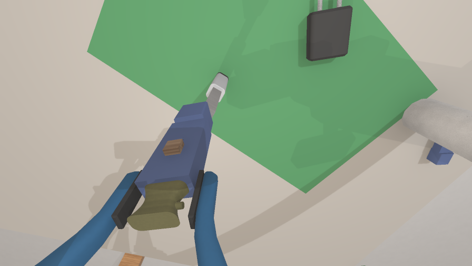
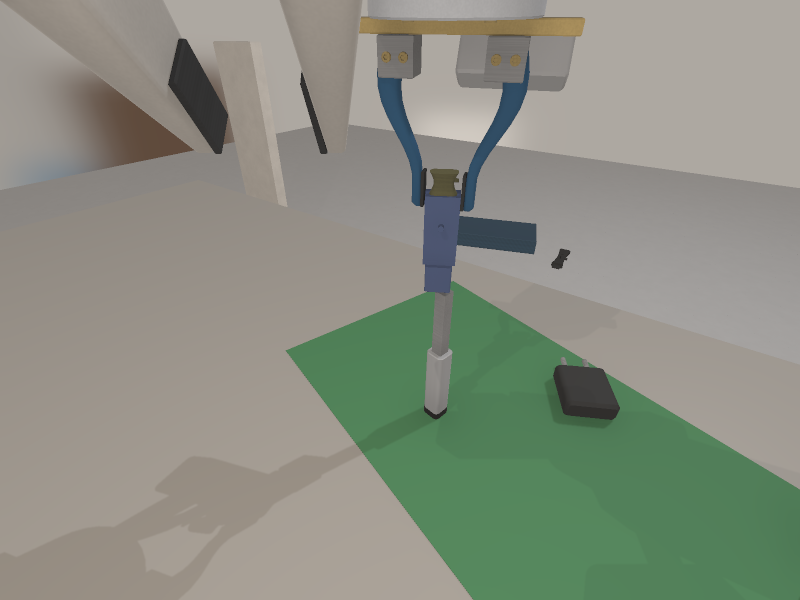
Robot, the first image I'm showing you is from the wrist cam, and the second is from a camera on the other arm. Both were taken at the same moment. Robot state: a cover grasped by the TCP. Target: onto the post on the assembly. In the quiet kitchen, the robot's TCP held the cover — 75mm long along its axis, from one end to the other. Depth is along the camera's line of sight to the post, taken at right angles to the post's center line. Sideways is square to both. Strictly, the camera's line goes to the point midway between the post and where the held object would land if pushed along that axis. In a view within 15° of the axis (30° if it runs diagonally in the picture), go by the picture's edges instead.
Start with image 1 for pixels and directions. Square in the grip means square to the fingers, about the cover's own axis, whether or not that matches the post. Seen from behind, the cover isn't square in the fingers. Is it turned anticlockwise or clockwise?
anticlockwise

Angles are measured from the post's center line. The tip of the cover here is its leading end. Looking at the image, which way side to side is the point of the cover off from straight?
Left

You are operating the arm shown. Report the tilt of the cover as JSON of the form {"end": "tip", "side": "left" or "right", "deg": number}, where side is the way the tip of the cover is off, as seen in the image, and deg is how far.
{"end": "tip", "side": "left", "deg": 2.3}

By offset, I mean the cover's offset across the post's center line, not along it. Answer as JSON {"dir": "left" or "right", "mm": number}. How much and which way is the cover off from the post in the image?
{"dir": "left", "mm": 5}

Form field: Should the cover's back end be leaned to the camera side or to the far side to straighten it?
The back end should be leaned 3.0° to the camera side.

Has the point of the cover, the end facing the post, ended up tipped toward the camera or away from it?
Toward the camera
